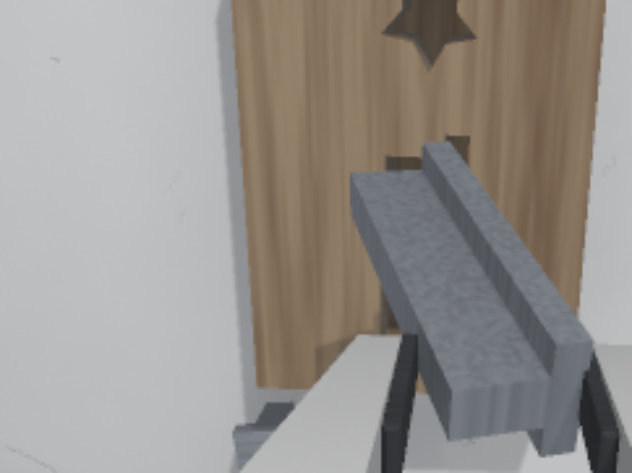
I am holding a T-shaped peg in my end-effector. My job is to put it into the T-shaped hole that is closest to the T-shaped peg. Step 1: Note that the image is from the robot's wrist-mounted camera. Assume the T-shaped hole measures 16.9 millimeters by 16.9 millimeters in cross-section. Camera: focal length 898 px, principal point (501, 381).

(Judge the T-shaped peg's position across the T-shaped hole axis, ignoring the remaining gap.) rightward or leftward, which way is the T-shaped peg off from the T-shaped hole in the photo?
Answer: leftward
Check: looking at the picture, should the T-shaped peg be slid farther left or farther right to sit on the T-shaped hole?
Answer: Farther right
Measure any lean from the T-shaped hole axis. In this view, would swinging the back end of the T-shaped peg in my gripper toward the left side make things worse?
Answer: No
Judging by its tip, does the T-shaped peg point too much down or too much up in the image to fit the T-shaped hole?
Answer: up
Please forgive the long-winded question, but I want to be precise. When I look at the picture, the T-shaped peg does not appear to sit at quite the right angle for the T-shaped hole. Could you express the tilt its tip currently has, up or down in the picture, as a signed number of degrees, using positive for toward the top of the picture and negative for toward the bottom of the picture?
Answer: +13°
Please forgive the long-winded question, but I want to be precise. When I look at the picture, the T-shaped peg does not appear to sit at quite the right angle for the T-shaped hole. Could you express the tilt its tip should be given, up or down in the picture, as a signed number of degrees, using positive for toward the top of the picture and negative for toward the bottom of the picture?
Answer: -13°
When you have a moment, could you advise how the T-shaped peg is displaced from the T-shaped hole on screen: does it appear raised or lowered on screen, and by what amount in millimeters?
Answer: Raised, 4.1 mm
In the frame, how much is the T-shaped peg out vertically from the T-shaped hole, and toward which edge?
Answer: 4.1 mm, toward the top edge
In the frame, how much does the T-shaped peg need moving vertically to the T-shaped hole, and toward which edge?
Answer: 4.1 mm, toward the bottom edge
